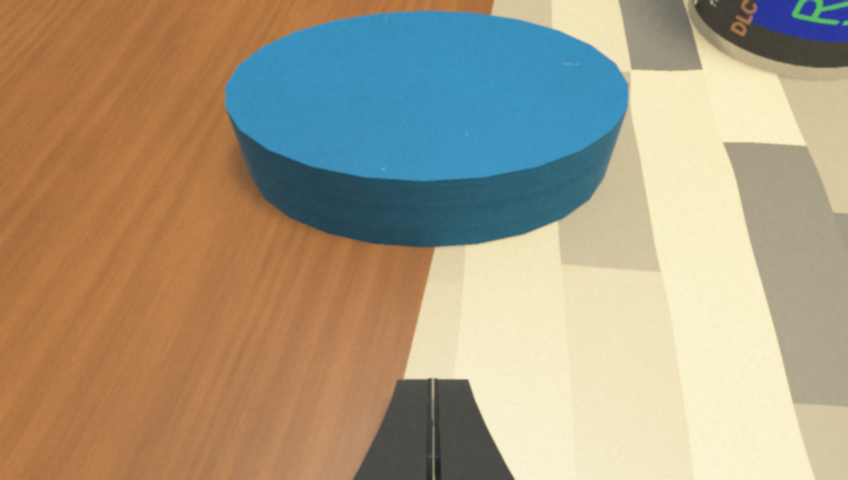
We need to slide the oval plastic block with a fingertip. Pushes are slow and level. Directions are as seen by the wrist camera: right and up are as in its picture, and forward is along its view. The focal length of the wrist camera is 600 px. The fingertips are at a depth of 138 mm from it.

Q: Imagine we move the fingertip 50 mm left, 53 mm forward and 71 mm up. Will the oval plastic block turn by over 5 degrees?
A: Yes.
